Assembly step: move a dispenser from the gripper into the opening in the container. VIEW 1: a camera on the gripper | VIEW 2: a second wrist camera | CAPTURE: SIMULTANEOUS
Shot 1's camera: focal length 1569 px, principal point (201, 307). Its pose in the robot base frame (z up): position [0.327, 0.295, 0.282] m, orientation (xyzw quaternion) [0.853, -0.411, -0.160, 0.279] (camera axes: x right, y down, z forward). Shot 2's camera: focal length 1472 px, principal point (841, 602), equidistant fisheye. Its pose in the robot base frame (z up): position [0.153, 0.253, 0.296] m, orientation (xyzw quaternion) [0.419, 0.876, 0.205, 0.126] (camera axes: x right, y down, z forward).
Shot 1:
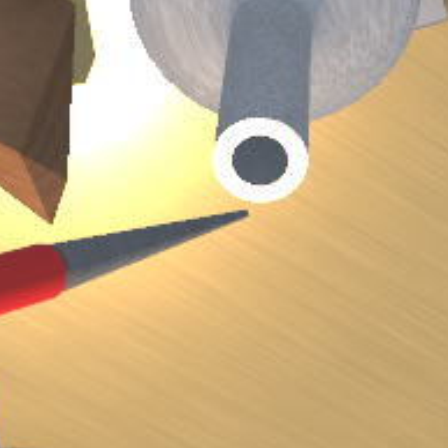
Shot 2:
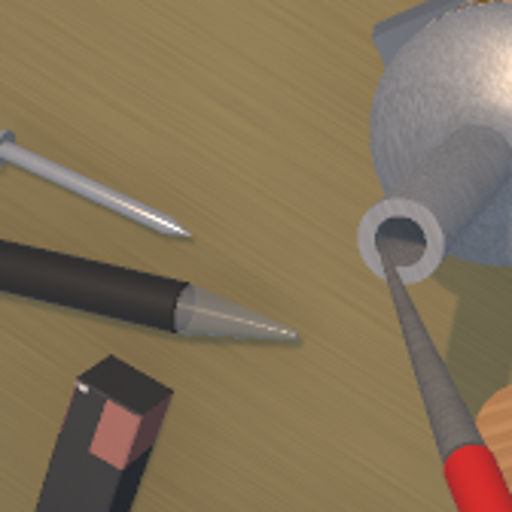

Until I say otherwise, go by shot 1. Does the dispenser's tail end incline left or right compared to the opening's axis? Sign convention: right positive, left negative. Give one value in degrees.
-28
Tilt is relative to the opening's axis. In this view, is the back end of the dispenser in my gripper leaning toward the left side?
Yes
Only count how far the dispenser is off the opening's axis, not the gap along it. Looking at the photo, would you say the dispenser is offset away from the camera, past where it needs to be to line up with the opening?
Yes
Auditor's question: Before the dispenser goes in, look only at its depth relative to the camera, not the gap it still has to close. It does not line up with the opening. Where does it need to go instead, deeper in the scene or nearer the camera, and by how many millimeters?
Nearer the camera, 1.9 mm
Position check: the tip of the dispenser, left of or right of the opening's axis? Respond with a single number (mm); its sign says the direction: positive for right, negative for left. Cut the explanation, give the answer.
-1.4
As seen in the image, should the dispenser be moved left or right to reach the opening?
Right
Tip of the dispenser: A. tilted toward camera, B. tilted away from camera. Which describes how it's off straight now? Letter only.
B
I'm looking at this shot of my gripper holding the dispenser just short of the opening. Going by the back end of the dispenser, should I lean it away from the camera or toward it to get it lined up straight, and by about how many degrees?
Away from the camera, 18°
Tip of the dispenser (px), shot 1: (244, 213)
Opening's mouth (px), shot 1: (259, 160)
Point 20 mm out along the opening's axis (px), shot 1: (253, 233)
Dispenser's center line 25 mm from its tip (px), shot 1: (142, 243)
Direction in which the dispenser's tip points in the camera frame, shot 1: [0.51, -0.19, 0.84]
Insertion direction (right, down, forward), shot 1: [0.07, -0.55, 0.83]
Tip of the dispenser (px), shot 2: (384, 255)
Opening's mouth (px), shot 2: (400, 241)
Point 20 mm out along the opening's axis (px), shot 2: (356, 288)
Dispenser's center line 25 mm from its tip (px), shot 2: (427, 363)
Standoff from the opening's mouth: 11.8 mm
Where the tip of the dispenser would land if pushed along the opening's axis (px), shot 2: (408, 229)
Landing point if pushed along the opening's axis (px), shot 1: (248, 171)
